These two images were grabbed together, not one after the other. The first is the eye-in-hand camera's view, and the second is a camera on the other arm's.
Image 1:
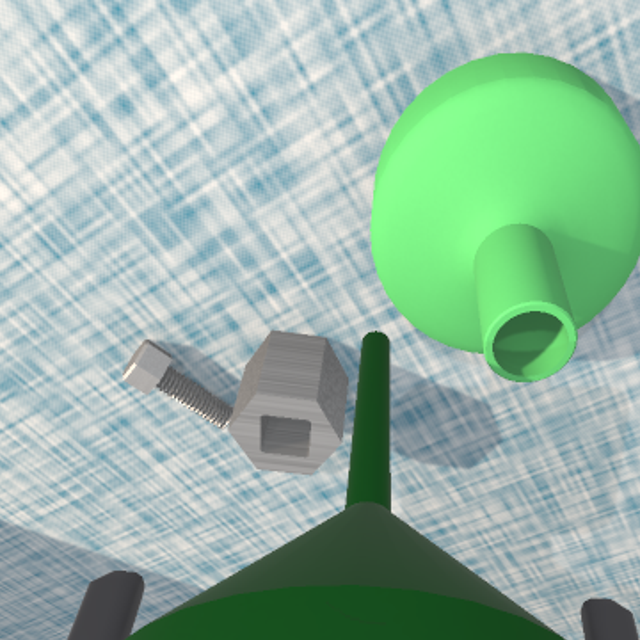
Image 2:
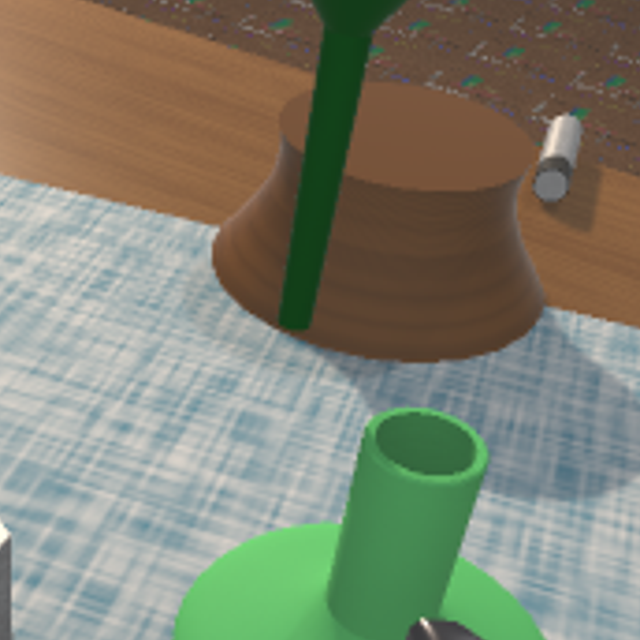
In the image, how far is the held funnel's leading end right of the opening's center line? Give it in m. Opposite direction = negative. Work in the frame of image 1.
-0.0274
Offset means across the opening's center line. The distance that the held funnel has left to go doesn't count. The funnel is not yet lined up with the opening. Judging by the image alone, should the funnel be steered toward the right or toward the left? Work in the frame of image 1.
Toward the right
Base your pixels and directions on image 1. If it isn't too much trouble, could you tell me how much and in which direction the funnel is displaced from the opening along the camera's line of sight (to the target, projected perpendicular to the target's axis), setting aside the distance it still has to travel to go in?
5.7 mm toward the camera
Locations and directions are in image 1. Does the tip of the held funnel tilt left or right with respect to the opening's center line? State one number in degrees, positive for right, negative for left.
-1
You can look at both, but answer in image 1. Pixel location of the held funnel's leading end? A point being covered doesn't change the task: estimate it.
x=376, y=343
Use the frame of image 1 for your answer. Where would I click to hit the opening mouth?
x=530, y=345
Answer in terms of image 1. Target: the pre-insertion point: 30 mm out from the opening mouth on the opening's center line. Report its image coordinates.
x=552, y=456
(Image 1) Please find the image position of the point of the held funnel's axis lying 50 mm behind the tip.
x=365, y=562
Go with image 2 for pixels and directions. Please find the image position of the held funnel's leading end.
x=294, y=321
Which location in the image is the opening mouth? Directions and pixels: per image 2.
x=426, y=443
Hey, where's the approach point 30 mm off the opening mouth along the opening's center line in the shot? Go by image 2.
x=482, y=242
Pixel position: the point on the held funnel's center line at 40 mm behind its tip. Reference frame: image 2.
x=345, y=46
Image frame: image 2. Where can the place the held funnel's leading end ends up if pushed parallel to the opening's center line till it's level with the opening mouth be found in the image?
x=290, y=341
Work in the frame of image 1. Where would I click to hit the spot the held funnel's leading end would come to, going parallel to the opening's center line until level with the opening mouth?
x=376, y=332
